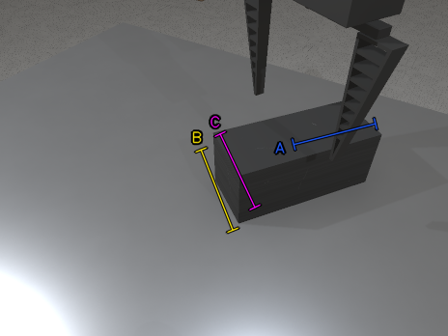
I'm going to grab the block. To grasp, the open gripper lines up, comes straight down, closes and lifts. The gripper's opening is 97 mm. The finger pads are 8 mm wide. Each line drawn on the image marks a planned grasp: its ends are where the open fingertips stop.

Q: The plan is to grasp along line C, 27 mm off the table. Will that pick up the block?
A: Yes
